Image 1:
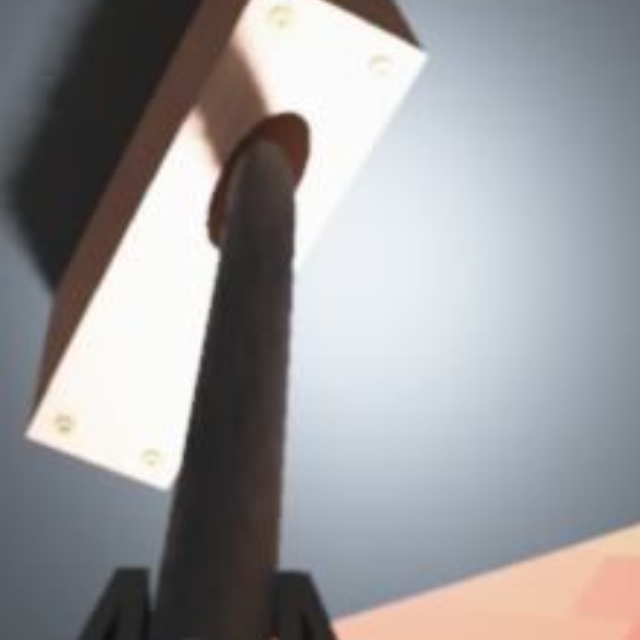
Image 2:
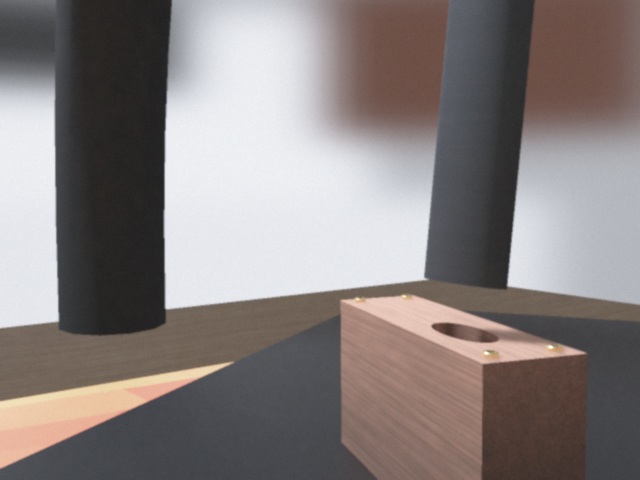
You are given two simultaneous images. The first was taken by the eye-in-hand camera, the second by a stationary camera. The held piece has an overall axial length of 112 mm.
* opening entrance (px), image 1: (257, 183)
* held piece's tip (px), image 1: (262, 218)
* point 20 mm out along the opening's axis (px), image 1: (264, 235)
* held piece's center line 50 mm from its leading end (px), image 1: (243, 378)
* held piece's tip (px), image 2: (463, 283)
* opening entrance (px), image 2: (463, 332)
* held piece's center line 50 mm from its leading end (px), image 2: (480, 104)
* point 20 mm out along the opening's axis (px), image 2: (464, 261)
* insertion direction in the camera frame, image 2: [0.01, 1.00, 0.08]
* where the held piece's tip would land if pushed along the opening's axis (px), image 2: (463, 332)
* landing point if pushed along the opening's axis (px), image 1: (258, 184)
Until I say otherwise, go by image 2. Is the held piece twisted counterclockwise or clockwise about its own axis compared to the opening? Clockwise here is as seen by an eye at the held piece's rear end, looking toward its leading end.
counterclockwise
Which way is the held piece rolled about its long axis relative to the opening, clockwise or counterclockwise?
counterclockwise
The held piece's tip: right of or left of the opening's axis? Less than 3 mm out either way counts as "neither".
neither
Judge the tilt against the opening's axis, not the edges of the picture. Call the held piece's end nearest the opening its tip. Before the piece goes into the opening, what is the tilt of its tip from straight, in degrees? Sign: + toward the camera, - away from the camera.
+3.5°
